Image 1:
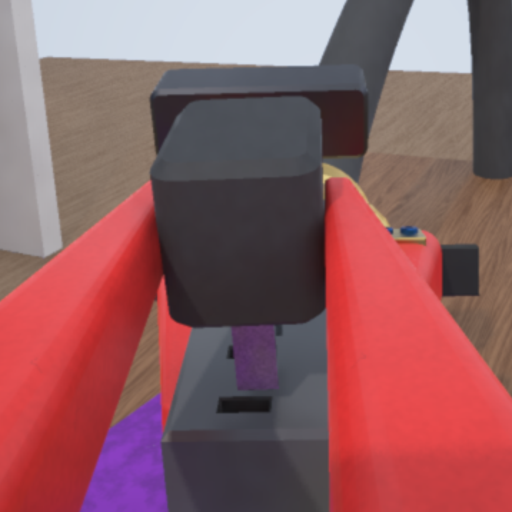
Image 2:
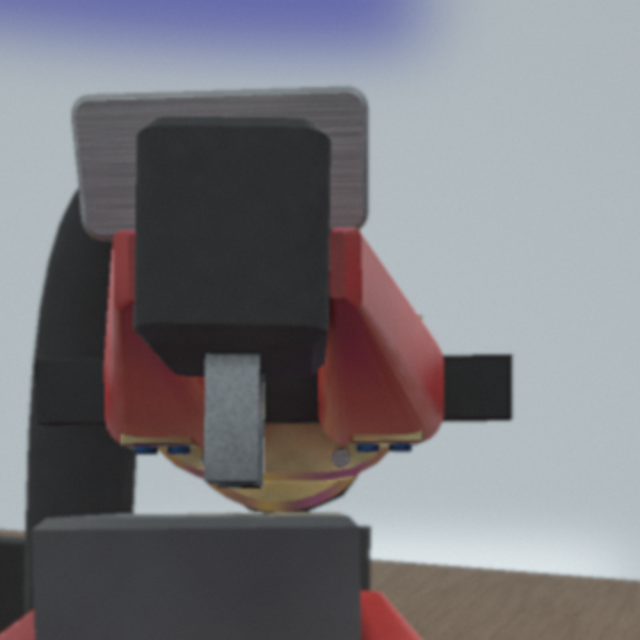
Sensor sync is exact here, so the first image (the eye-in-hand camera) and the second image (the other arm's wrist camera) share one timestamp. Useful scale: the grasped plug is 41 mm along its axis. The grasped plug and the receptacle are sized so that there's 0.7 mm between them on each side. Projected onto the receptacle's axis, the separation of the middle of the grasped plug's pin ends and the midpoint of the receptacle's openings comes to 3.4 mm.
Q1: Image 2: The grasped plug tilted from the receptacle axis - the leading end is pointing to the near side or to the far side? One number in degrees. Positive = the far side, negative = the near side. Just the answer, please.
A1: -1.2

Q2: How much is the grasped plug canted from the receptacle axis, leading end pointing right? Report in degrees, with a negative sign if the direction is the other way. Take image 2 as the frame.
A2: -1.6

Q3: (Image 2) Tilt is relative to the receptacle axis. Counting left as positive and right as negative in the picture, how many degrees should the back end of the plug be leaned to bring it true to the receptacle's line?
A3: 1.6°
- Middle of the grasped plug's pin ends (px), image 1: x=261, y=360
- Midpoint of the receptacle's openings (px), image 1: x=248, y=376
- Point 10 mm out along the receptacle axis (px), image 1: x=245, y=325
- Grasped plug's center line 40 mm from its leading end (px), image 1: x=242, y=131
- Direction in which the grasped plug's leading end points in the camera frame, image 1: [0.04, 0.94, 0.35]
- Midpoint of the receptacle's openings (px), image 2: x=254, y=513
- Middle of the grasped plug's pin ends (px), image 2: x=235, y=486
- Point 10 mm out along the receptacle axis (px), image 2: x=253, y=433
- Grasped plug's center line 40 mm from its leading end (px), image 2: x=240, y=167
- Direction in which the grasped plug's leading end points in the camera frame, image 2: [-0.02, 1.00, 0.01]
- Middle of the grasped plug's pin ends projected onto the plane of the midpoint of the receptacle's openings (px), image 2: x=235, y=513
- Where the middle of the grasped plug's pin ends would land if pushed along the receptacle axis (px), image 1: x=262, y=377

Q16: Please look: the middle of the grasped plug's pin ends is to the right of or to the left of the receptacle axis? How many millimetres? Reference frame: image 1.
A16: Right, 2.3 mm

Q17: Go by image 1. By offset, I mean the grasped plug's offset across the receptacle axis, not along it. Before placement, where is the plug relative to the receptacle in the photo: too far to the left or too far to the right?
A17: It's too far to the right.
